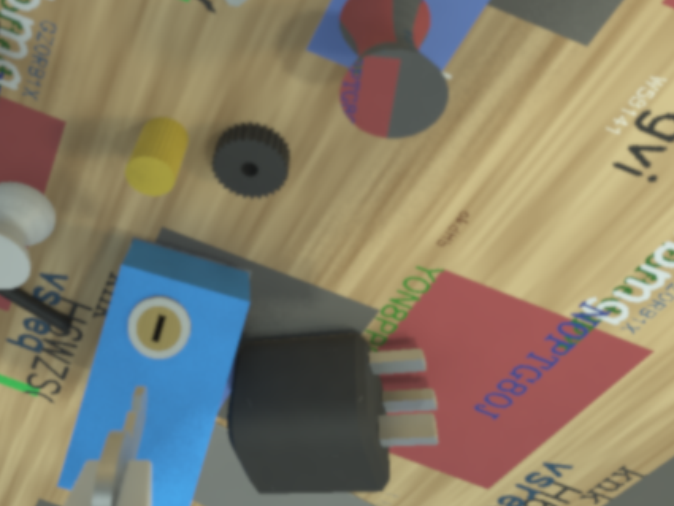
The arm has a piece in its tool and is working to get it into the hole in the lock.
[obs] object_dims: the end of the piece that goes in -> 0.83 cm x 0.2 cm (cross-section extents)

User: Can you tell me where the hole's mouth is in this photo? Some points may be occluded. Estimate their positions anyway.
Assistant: (158, 328)

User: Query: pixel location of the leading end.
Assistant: (142, 393)

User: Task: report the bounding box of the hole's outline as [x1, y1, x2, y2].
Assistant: [151, 314, 166, 343]

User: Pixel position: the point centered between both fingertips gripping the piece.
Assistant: (119, 484)

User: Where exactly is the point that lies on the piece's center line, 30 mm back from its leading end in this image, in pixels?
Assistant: (115, 493)

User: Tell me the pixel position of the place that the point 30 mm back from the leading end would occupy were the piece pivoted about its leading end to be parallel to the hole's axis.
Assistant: (116, 489)

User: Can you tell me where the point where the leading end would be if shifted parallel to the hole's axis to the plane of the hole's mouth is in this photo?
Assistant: (171, 285)

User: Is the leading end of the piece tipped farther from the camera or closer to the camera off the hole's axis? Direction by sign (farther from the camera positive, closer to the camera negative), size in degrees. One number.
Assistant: -1

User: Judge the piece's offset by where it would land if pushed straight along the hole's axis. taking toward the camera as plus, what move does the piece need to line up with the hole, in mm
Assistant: -14 mm

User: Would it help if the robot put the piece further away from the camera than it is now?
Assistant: Yes

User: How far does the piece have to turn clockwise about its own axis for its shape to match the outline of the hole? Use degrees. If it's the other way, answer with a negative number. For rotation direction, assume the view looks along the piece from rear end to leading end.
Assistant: 16
